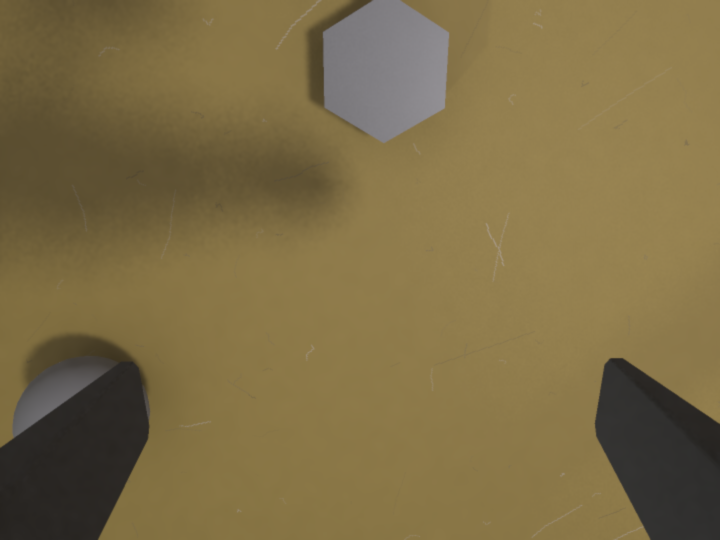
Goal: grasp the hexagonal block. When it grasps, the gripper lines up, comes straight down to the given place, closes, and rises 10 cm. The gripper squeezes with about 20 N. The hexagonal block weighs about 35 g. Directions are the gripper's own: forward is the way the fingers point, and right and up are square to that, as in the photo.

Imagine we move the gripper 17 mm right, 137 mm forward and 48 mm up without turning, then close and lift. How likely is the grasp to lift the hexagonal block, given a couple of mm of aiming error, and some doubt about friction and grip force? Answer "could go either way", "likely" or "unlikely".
likely
